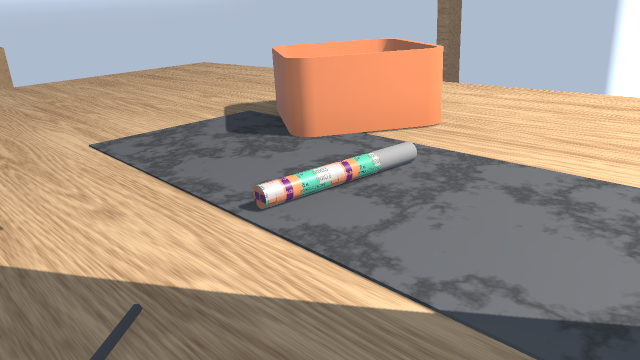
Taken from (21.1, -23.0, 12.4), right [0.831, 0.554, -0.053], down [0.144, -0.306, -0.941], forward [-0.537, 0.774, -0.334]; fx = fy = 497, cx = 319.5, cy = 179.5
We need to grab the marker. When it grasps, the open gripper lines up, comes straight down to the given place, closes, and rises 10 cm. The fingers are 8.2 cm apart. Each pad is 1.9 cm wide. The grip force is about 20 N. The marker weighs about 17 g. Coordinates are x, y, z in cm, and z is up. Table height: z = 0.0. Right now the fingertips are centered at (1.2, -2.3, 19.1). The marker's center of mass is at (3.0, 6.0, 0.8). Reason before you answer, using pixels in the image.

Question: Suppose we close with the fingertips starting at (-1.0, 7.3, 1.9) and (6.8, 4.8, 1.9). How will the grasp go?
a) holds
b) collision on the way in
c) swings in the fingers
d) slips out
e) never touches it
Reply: Open fingertips: (306, 147) and (382, 169)
Their height above the table: 1.9 cm
Way in: clear.
Between the pads: nothing. They close 0.2 cm short of it.
Answer: e
